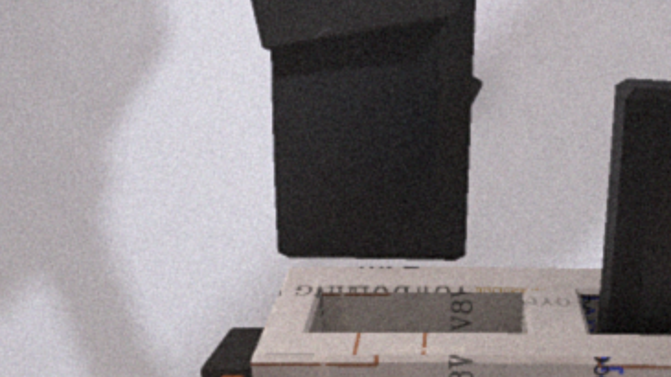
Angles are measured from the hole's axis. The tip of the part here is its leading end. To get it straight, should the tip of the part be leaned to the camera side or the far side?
Lean it 3° to the far side.

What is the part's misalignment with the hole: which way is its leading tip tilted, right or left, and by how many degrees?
Left, 2 degrees

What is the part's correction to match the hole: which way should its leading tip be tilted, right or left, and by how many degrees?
Right, 2 degrees

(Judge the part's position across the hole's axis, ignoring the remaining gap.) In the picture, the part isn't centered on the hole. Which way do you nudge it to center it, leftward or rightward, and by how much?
Rightward, 6.3 mm

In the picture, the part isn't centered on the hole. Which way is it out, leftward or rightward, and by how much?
Leftward, 6.3 mm

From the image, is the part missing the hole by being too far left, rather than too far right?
Yes

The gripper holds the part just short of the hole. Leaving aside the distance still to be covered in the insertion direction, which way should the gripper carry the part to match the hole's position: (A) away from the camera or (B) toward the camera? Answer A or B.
A
